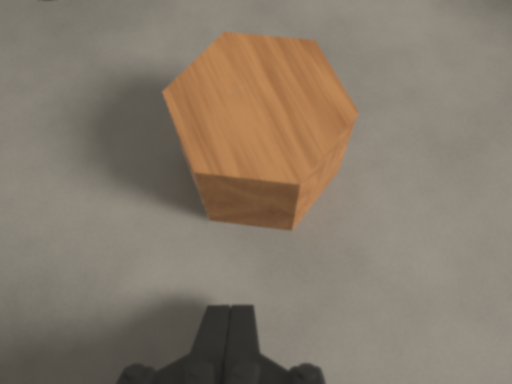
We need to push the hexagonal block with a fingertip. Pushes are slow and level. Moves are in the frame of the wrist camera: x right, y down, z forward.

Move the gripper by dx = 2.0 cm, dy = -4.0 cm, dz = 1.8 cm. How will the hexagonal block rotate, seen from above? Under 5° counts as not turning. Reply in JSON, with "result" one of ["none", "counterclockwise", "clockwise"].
{"result": "counterclockwise"}
